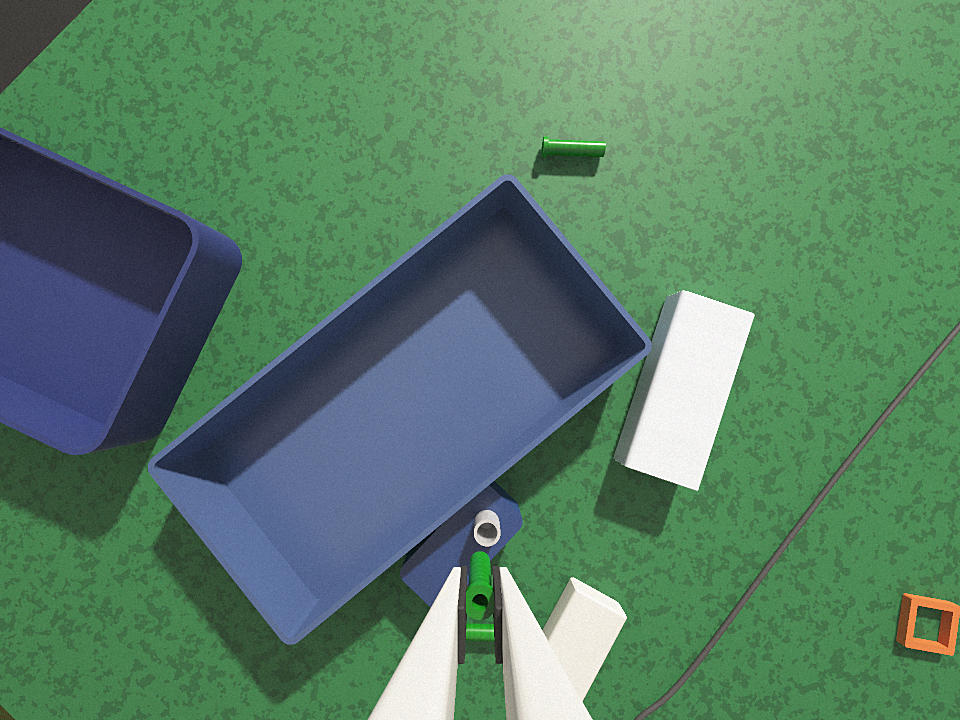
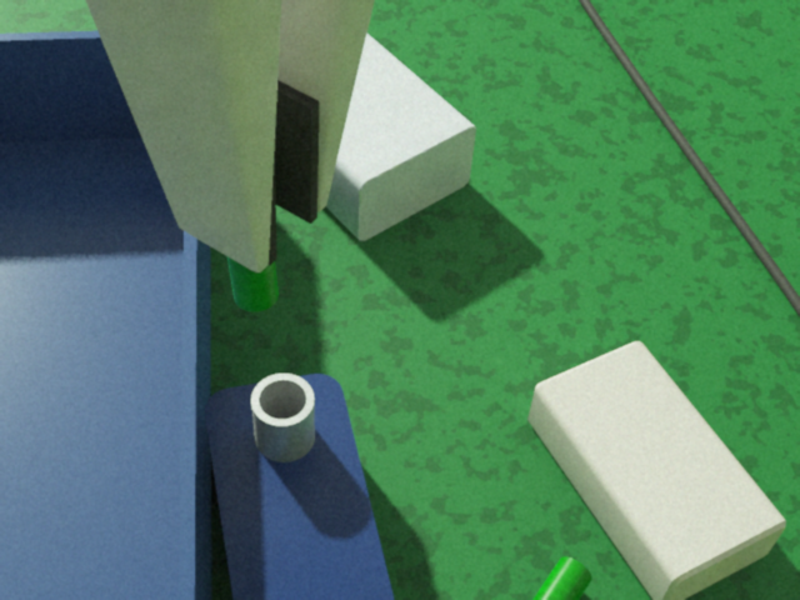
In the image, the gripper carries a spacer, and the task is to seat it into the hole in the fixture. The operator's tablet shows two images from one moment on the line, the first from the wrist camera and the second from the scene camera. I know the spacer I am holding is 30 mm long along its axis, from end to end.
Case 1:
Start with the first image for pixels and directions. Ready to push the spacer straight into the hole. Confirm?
Not yet. Tilt the spacer's back end 3° away from the viewer, pivoting on its tip. Shift the spacer 2.9 mm to the right and 1.6 mm away from the viewer. Then slide it straight in.
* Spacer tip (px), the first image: x=479, y=561
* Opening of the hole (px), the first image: x=487, y=532
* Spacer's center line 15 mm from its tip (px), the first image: x=480, y=580
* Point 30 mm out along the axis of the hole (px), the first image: x=488, y=564
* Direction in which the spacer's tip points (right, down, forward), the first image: [0.00, 0.08, 1.00]
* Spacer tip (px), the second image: x=256, y=294
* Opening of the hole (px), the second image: x=282, y=399
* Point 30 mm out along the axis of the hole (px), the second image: x=276, y=292
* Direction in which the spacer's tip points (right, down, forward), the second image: [-0.01, 0.65, 0.76]
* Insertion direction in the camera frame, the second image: [-0.05, 0.62, 0.78]
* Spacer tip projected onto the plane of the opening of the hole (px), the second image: x=265, y=406
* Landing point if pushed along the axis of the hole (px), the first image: x=479, y=529
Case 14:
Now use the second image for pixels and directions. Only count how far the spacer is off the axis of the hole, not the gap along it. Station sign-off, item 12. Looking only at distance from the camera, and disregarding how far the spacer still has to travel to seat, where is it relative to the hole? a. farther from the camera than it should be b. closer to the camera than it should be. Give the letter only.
b
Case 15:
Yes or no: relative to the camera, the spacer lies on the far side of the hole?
No
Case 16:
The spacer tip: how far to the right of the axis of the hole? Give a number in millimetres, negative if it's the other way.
-3.1
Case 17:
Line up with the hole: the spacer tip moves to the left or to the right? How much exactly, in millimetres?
3.1 mm right
